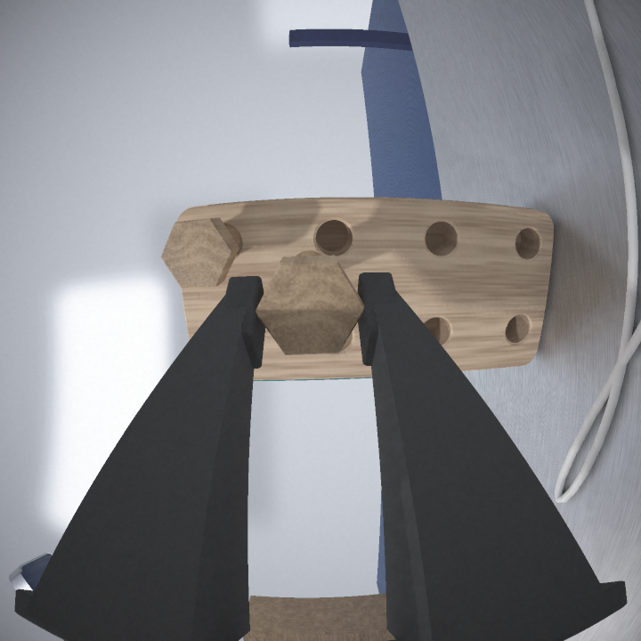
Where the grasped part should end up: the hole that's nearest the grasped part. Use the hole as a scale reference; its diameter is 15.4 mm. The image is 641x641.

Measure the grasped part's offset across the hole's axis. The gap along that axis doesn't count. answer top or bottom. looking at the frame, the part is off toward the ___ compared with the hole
bottom

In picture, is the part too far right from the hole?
No

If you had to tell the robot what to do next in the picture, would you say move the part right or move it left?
I'd say move it right.

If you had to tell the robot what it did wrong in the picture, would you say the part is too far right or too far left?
I'd say it's too far left.
